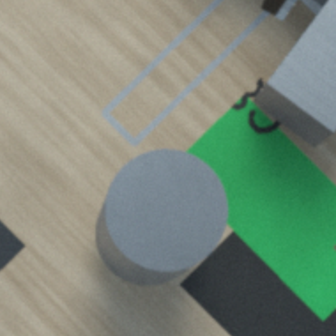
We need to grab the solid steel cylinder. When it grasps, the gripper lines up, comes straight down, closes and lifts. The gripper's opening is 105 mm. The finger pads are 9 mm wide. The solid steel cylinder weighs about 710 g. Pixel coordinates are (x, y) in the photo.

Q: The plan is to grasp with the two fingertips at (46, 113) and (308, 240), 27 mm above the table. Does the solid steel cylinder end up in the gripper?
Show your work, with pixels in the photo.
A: Way in: clear.
The fingers overlap it by 46 mm from their tips.
They meet a corner or a slope.
That's too steep for friction to hold.
Answer: No
